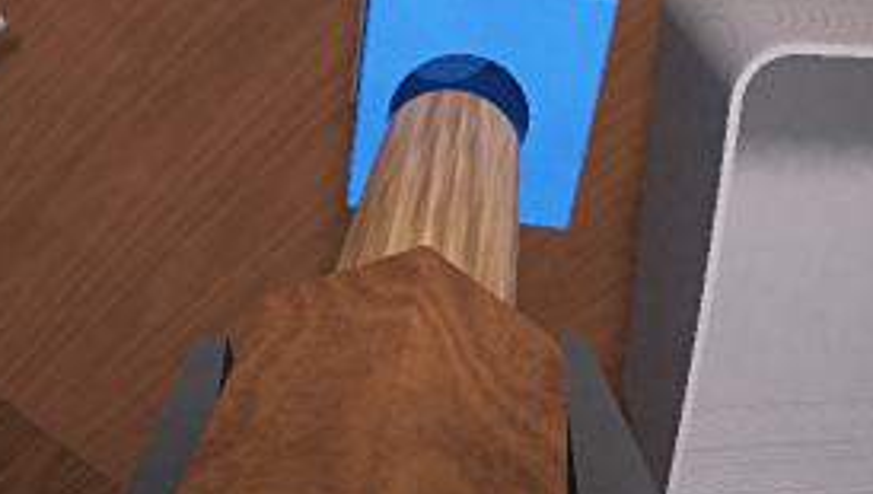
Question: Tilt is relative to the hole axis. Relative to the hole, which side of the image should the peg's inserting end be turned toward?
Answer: Left
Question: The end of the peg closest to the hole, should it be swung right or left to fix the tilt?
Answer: It should be swung left.
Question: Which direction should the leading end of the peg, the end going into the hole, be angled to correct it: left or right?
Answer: left
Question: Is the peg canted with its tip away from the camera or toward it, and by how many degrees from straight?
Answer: Tip away from the camera, 4°
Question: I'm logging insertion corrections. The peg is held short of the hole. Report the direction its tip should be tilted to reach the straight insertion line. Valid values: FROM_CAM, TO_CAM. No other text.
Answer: TO_CAM
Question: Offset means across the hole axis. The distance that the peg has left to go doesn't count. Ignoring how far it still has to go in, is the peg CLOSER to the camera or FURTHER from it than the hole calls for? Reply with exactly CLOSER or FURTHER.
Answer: FURTHER
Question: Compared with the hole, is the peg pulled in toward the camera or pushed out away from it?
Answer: Pushed out
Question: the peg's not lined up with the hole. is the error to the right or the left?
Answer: to the left
